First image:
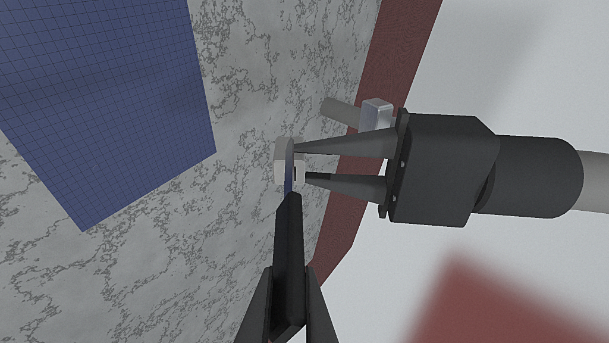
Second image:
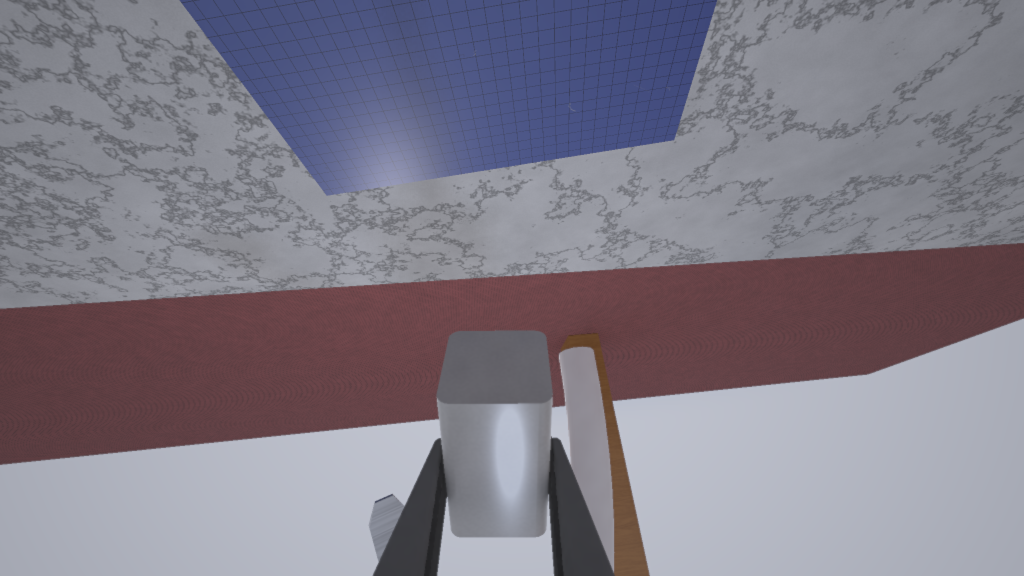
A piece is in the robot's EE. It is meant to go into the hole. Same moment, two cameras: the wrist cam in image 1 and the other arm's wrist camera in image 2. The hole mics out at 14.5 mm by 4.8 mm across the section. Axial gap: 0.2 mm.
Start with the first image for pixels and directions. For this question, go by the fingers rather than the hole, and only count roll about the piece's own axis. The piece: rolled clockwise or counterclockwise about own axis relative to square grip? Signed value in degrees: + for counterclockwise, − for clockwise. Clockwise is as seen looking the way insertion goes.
-29
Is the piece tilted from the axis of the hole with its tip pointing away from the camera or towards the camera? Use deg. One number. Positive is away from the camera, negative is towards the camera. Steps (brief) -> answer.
If it were straight, the piece would be seen about 27° from end-on
It's seen about 29° from end-on
Its rear end leans 29 - 27 = 2° away from the camera, so its tip points towards the camera
=> -2
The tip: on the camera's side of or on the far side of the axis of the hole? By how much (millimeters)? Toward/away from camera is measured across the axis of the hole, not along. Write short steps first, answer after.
The first image: tip at (289, 139), hole at (293, 173)
The second image: tip at (383, 498), hole at (500, 504)
Let g be the gap along the axis, d the offset away from the first image's camera, and s the offset to the right in the first image
s ≈ -4.0 mm
In the first image it looks -26.3 mm out along the axis: 0.56 g + 0.83 d + 0.01 s = -26.3
In the second image it looks -31.8 mm across the axis (right is positive): 1.0 d + 0.01 s = -31.8
Solving: g = 0.2 mm, d = -31.8 mm
=> camera's side, 31.8 mm
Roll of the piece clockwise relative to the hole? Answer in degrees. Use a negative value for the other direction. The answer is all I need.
29
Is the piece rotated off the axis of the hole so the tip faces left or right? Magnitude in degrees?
left, 1 degree
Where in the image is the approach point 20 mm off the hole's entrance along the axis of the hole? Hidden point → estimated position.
(292, 188)
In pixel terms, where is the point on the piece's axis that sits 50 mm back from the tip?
(289, 178)
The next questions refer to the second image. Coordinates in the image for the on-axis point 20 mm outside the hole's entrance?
(501, 551)
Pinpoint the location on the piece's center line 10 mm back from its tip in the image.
(389, 522)
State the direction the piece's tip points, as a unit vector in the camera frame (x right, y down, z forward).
[-0.04, -0.89, -0.45]
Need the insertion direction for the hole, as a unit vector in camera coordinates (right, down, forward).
[-0.01, -0.88, -0.47]
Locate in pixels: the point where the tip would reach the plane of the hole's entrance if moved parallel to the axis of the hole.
(383, 497)
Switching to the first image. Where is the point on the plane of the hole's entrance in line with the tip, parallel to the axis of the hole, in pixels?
(289, 139)
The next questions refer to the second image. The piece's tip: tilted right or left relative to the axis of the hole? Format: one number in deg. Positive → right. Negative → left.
-2
